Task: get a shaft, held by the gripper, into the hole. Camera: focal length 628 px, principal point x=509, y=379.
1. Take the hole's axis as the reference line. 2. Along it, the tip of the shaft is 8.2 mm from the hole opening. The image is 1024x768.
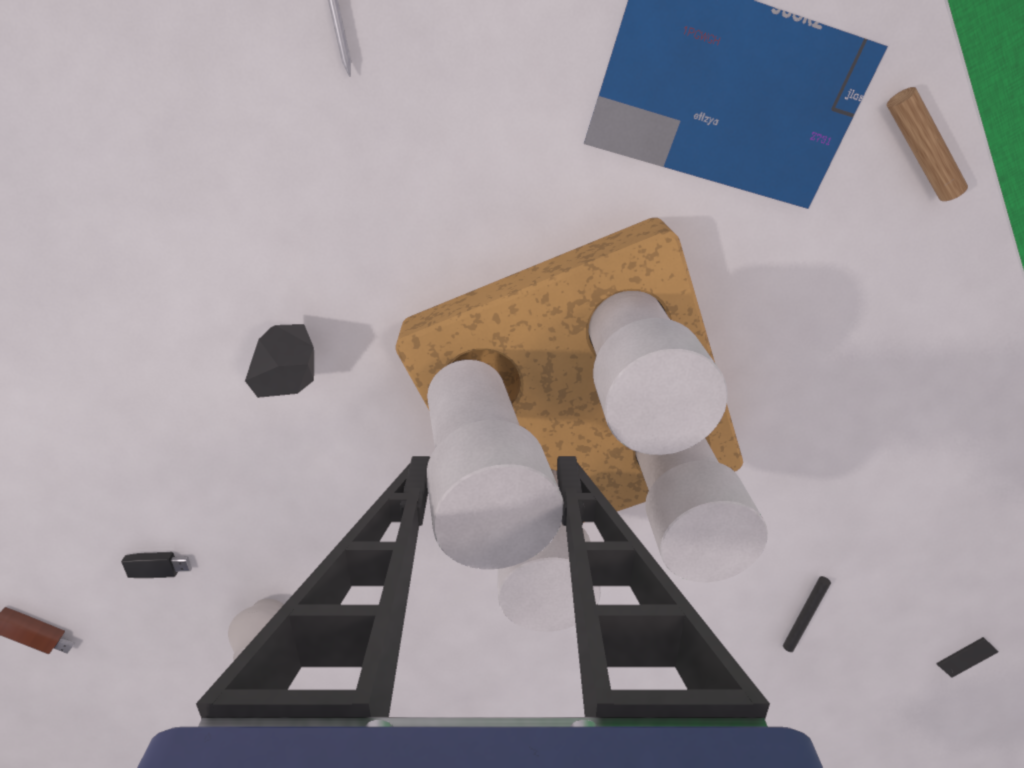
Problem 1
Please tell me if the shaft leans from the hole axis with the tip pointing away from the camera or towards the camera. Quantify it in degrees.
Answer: Away, 1°
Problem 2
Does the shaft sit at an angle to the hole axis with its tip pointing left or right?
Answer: Left
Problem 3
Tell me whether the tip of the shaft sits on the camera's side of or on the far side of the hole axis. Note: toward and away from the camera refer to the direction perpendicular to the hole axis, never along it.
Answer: Camera's side
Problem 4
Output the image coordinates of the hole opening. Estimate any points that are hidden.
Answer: x=482, y=385
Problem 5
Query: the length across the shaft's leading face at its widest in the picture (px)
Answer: 66 px
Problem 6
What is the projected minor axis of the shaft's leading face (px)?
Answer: 57 px
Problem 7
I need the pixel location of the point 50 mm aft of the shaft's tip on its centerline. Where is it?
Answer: x=487, y=474
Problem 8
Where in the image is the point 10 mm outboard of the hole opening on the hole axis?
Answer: x=482, y=399
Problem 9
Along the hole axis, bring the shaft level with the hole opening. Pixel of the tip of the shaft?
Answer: x=466, y=381
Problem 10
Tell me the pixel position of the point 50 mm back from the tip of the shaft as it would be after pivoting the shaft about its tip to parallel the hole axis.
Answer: x=461, y=477
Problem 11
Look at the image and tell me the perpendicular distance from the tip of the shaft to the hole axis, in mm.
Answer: 6.2 mm
